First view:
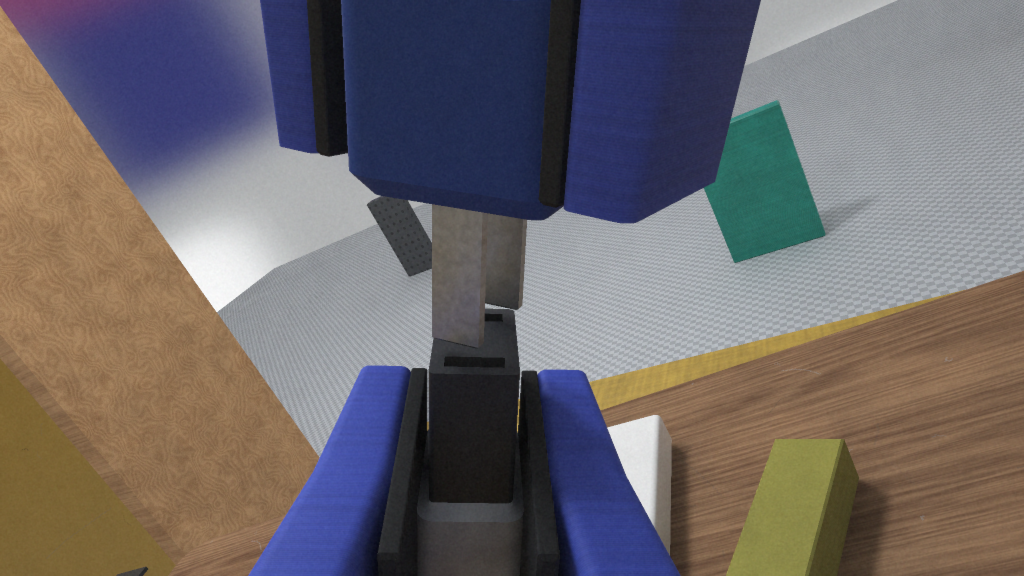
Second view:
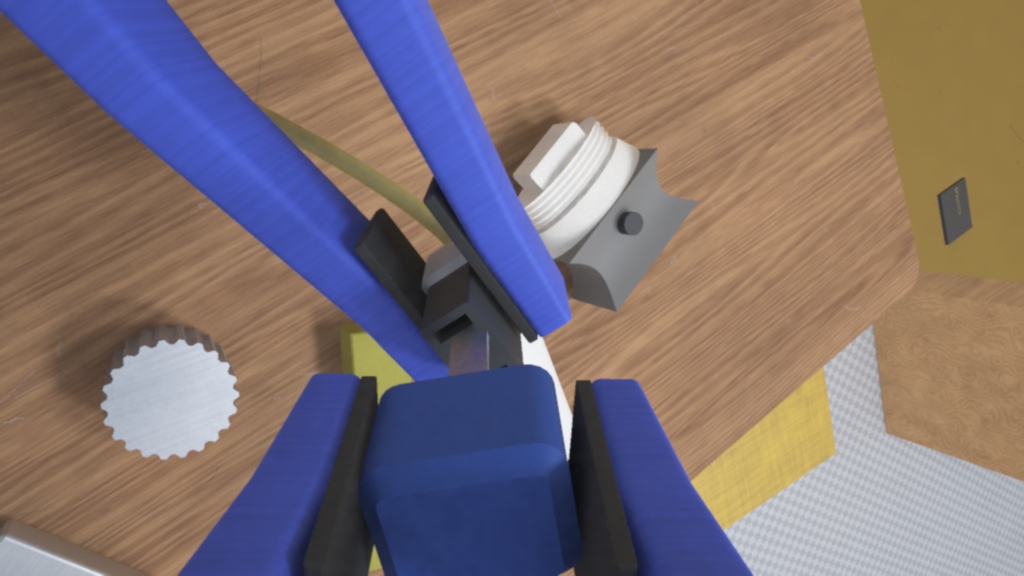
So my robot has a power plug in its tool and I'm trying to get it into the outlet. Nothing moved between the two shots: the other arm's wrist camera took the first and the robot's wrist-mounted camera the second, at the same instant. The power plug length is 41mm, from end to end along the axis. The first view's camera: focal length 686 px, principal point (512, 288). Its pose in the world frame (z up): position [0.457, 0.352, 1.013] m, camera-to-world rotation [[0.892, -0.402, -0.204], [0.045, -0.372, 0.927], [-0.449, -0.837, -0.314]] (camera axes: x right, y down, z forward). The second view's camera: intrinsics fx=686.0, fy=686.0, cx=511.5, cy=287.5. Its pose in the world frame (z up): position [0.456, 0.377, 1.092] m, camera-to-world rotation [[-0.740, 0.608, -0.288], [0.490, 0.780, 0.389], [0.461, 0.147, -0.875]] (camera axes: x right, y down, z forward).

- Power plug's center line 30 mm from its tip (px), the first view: (486, 84)
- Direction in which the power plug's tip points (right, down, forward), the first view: [-0.05, 0.92, 0.38]
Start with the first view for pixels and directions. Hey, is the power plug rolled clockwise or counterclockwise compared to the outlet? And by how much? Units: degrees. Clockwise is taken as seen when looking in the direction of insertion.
Clockwise, 25°
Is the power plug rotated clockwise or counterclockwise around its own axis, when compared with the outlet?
Clockwise
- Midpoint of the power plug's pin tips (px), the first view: (479, 322)
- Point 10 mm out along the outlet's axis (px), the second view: (472, 384)
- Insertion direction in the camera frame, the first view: [-0.05, 0.92, 0.38]
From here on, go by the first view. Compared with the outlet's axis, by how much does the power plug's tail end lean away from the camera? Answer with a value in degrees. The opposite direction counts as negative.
0
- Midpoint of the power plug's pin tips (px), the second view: (477, 366)
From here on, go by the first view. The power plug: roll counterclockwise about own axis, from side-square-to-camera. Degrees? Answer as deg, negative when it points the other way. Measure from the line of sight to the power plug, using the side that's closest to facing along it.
-24
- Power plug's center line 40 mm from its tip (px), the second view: (473, 530)
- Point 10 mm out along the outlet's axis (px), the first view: (477, 265)
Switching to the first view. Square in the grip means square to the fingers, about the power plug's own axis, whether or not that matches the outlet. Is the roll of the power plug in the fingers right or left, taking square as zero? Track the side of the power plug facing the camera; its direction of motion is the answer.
Right
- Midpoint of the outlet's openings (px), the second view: (473, 354)
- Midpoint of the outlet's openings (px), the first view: (475, 338)
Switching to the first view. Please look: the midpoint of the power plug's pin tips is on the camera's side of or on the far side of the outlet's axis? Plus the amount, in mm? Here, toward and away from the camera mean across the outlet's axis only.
Far side, 1.8 mm
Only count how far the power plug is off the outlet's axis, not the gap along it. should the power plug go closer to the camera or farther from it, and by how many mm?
closer to the camera, 1.8 mm
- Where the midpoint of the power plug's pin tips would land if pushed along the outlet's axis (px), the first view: (479, 332)
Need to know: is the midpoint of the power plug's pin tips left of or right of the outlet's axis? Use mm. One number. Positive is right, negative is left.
0.5
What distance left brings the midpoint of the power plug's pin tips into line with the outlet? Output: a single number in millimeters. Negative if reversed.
0.5
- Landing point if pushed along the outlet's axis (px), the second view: (477, 362)
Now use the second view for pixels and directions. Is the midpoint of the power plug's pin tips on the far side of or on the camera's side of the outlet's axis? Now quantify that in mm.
Far side, 1.7 mm
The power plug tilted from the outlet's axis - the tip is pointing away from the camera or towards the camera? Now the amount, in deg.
0°
